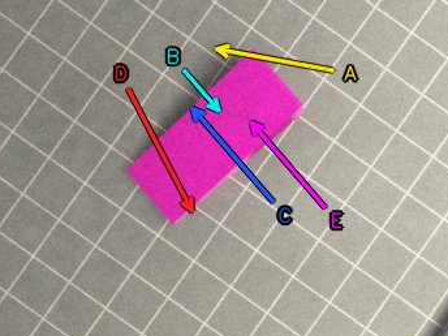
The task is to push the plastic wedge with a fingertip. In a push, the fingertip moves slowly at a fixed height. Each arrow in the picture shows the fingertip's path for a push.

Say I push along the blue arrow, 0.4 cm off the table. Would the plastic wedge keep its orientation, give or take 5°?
No
